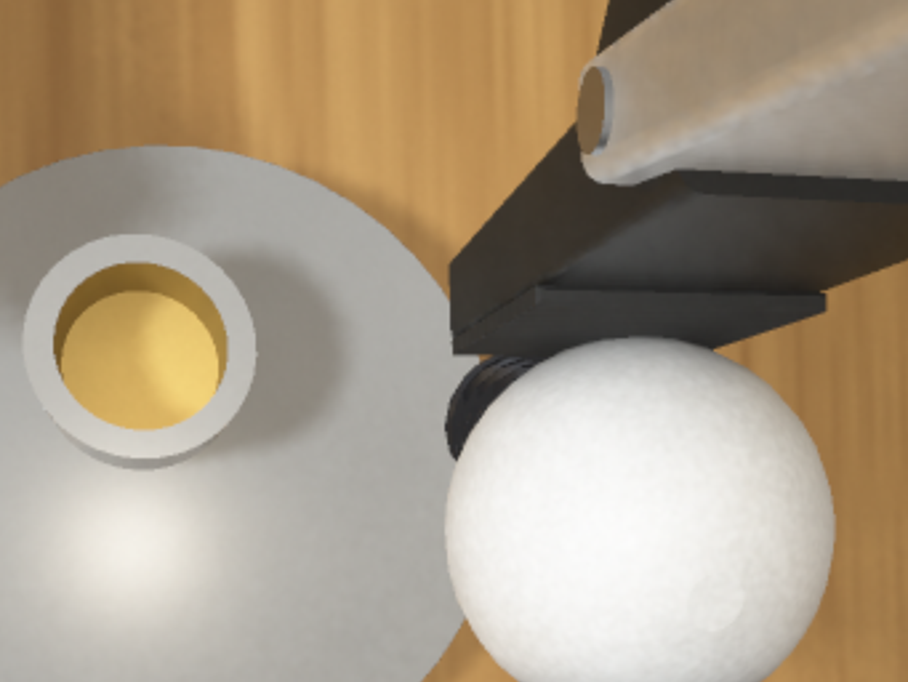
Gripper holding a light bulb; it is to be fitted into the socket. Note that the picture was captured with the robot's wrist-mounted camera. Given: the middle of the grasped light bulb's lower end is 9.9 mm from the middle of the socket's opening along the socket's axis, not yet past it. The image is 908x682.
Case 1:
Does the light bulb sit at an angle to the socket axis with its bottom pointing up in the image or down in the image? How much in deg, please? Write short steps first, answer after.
Bottom at (517, 420)
50 mm back along its center line: (698, 586)
If it were straight, that would be at (707, 358)
The difference has a component of 225.6 px down in the image
At about 13.29 px/mm, that's 225.6 / 13.29 = 17.0 mm
Its back end leans asin(17.0 / 50) = 20° that way, so its bottom points up in the image
Final answer: up, 20°

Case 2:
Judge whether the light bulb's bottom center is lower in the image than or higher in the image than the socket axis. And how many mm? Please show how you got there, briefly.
Bottom at (517, 420), socket at (142, 346)
Gap along the axis ≈ 9.9 mm
Pushed straight in, it lands at (493, 428)
Its miss has a component of 70.0 px down in the image
Scale that way ≈ 8.79 px/mm
Offset = 70.0 / 8.79 = 8.0 mm
Final answer: lower, 8.0 mm

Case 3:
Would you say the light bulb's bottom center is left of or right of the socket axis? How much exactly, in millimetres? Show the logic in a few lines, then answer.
Bottom at (517, 420), socket at (142, 346)
Gap along the axis ≈ 9.9 mm
Pushed straight in, it lands at (493, 428)
Its miss has a component of 351.3 px right
Scale that way ≈ 8.81 px/mm
Offset = 351.3 / 8.81 = 39.9 mm
Final answer: right, 39.9 mm

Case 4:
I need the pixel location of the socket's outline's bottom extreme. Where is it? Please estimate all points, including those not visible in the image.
(142, 430)

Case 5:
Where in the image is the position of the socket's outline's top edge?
(142, 262)

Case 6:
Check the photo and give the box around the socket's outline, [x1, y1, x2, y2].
[53, 262, 228, 430]

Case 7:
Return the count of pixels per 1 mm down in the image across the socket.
9.1

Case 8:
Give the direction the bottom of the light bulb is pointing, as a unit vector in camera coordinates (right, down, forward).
[-0.28, -0.33, 0.90]
